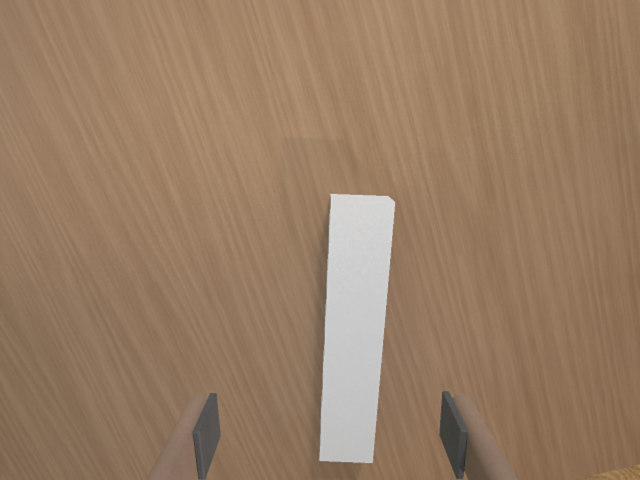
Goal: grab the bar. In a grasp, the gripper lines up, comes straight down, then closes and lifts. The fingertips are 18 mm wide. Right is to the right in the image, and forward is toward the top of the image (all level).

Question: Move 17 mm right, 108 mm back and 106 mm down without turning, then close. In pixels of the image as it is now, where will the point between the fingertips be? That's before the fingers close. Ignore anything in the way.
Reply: (351, 442)

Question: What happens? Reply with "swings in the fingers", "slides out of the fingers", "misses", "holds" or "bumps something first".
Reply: holds

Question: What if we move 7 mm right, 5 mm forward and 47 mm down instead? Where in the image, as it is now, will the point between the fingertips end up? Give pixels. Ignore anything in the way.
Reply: (343, 334)

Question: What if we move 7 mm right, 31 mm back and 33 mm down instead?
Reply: (343, 422)

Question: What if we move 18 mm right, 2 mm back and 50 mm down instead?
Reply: (366, 346)

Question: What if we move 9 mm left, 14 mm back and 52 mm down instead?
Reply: (310, 365)
